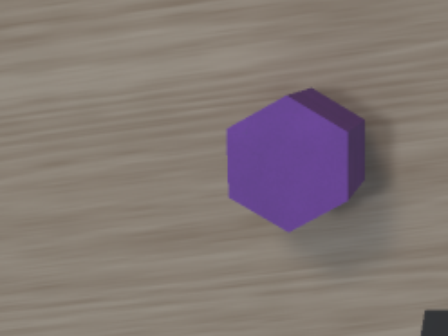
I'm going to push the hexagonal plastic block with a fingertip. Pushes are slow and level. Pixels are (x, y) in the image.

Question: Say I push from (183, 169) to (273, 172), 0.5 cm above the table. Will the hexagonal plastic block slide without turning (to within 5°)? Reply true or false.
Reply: false
